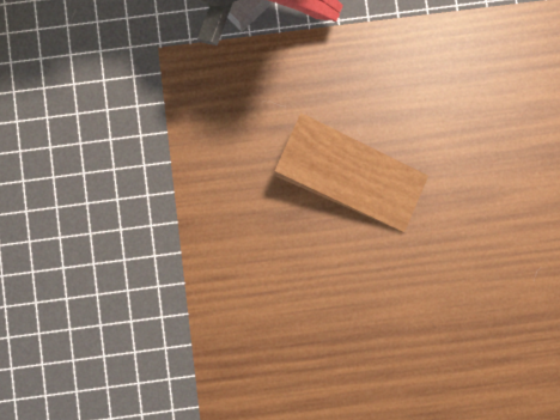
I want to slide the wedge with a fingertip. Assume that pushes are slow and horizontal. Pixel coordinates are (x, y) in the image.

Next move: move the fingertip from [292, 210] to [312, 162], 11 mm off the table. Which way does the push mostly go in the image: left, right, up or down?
up

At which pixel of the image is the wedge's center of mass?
[334, 166]

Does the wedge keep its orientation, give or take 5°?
No.
